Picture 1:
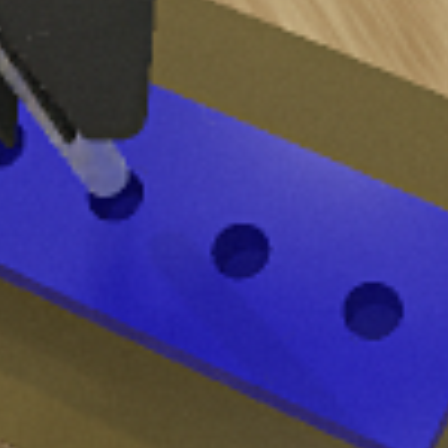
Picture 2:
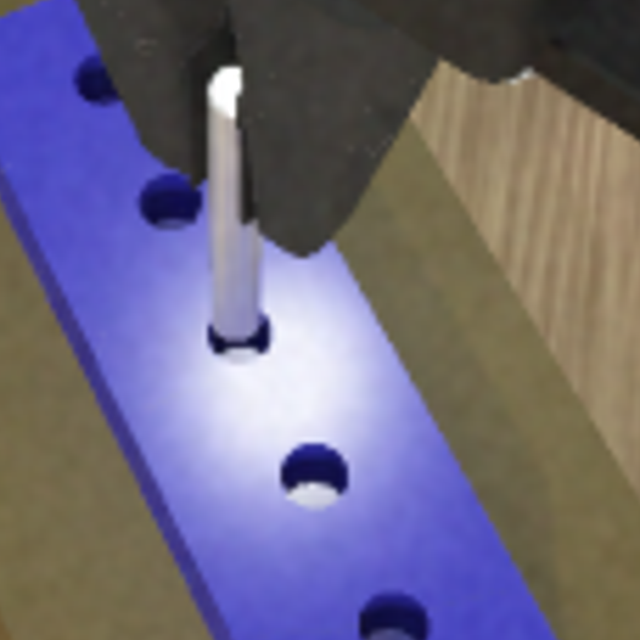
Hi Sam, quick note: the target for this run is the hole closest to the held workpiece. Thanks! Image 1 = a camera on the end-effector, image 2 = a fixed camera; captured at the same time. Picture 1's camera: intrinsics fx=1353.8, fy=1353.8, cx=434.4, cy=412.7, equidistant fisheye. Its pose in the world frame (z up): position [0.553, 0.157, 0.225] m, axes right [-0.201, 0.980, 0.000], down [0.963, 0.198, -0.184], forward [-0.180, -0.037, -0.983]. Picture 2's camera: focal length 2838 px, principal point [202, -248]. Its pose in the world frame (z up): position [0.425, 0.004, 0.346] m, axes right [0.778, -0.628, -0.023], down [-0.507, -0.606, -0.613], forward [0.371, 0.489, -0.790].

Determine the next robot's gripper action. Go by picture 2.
It's lined up and straight, so guide it straight in.
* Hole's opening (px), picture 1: [115, 194]
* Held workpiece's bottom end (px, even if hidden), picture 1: [107, 176]
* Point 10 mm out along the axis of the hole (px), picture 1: [95, 165]
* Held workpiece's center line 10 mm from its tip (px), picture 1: [86, 146]
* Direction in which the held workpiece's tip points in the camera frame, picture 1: [0.00, 0.16, 0.99]
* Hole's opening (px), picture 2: [239, 334]
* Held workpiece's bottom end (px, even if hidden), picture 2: [235, 319]
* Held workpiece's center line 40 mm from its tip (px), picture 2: [236, 113]
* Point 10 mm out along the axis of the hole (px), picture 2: [238, 289]
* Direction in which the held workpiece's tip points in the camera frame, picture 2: [0.01, 0.63, 0.78]
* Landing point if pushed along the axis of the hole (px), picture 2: [236, 339]
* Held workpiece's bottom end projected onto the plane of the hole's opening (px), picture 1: [115, 189]
